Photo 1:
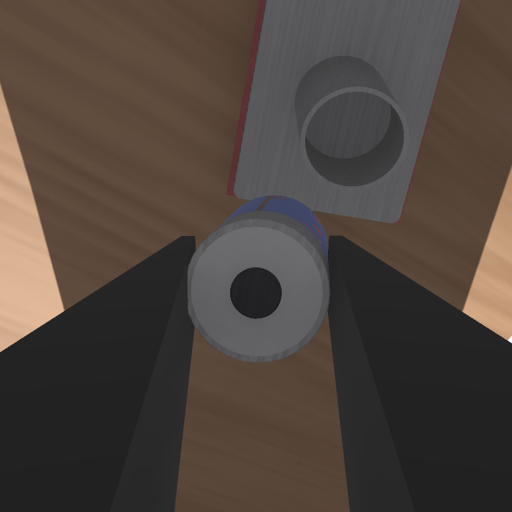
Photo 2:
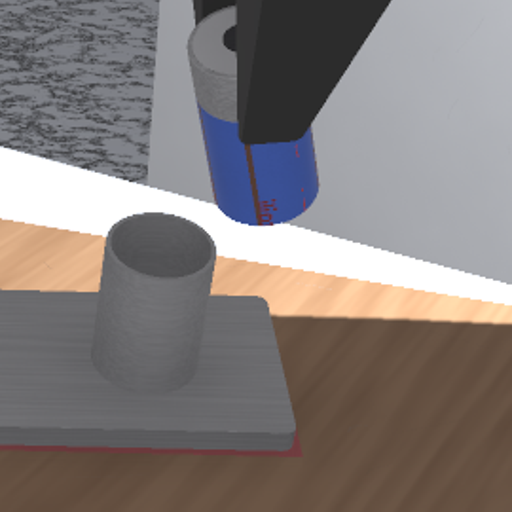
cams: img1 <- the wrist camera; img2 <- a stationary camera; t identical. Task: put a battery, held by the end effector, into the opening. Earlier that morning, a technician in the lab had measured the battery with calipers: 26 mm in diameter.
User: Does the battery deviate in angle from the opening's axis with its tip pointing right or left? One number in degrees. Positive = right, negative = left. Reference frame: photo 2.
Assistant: 14

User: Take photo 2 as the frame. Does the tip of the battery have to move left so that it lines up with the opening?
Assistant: yes

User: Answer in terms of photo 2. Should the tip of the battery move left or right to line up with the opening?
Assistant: left

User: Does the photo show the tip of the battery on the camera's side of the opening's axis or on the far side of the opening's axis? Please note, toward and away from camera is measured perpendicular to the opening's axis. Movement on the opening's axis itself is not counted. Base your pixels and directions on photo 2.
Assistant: camera's side

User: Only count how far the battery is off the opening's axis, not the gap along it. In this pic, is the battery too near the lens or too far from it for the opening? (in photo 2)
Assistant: Too near

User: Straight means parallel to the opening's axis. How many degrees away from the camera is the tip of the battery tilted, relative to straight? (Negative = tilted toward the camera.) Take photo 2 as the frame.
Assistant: 11°

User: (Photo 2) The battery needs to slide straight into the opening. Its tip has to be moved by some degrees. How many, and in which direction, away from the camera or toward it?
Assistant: 11 degrees, toward the camera.

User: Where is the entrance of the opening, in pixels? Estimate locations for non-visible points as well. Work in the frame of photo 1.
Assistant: [354, 140]

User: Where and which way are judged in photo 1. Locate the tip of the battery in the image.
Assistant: [273, 249]

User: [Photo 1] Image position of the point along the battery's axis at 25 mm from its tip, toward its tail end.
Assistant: [266, 267]

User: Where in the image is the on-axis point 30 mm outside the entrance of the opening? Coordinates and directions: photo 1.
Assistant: [368, 179]

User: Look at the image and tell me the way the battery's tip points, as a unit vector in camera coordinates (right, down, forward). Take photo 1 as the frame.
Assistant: [0.11, -0.15, 0.98]

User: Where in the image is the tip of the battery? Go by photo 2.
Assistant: [266, 189]

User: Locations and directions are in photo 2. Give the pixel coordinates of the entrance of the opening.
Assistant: [161, 246]

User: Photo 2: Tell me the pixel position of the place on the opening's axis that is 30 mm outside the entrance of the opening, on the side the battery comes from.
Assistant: [175, 153]

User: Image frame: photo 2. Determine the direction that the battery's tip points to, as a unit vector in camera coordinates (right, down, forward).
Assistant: [0.22, 0.69, 0.69]

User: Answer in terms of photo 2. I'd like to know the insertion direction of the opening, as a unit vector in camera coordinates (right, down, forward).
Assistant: [-0.05, 0.79, 0.61]

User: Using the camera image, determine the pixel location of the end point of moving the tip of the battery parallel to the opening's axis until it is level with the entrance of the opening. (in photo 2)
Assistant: [247, 293]

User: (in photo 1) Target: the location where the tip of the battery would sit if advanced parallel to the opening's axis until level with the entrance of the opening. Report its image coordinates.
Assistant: [272, 197]
